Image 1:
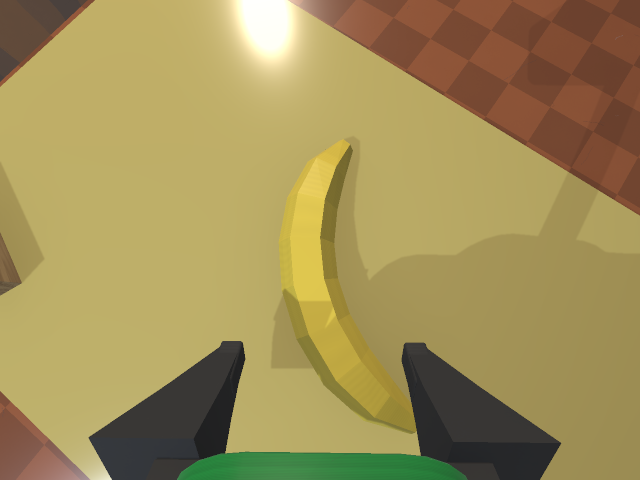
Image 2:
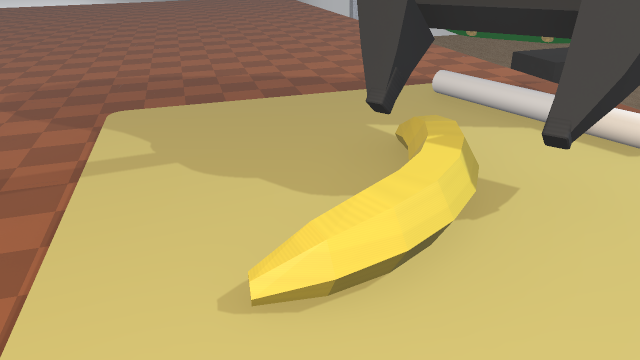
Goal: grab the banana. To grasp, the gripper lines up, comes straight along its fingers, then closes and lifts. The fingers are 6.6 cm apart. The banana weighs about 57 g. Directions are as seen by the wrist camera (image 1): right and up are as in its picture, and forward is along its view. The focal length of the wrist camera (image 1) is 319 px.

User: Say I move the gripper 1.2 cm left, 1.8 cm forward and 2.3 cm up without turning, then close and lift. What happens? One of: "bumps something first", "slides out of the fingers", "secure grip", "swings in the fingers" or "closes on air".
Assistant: secure grip
